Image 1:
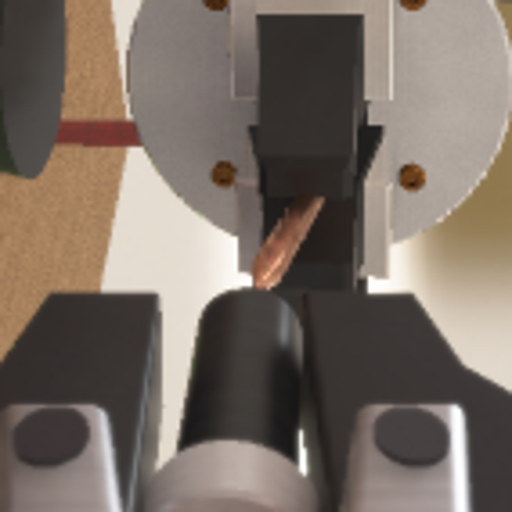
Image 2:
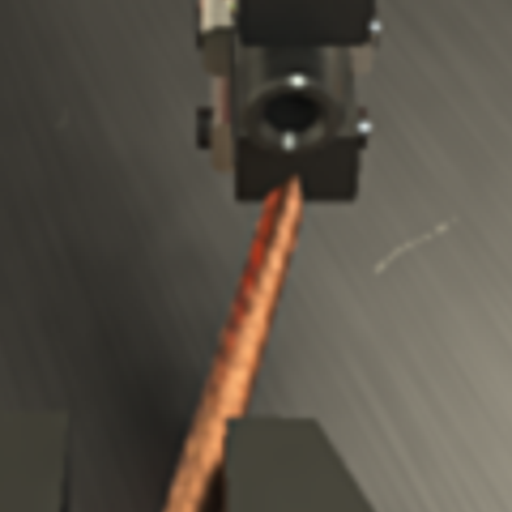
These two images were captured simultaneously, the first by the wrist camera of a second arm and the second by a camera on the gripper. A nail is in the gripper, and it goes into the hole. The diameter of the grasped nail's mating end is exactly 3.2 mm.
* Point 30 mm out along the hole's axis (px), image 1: [262, 173]
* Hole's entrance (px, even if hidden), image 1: [249, 329]
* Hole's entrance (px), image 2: [292, 120]
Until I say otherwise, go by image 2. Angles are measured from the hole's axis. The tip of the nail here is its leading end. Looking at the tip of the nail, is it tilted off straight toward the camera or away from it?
Away
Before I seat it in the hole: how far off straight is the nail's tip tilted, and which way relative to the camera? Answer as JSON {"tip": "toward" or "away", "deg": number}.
{"tip": "away", "deg": 10.8}
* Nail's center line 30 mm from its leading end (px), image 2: [211, 448]
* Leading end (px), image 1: [255, 287]
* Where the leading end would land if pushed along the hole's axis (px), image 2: [289, 118]
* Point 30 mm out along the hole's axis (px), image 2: [318, 422]
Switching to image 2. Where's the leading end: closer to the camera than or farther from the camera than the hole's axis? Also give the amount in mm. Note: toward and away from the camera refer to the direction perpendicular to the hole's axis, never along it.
Closer, 0.3 mm
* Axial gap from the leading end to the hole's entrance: 6.9 mm
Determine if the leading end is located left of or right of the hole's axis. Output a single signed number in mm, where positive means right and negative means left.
-0.3
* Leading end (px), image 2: [293, 176]
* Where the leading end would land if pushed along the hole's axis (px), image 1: [251, 333]
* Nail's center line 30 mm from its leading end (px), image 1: [305, 208]
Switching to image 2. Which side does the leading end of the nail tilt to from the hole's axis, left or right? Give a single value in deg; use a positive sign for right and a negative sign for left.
12.7
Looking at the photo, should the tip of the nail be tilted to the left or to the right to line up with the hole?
To the left.
